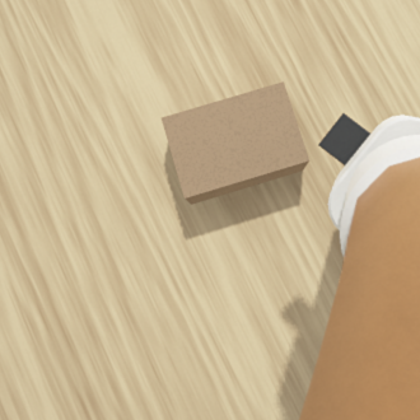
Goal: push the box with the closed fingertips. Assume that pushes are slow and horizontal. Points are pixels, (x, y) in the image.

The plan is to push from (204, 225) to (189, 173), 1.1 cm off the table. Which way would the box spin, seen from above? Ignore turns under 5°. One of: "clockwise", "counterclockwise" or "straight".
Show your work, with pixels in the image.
In the image, it goes mostly up.
The center of mass is at (235, 145).
The push's line passes left of the center of mass.
Pushing up, left of the center of mass, turns it clockwise.
Answer: clockwise
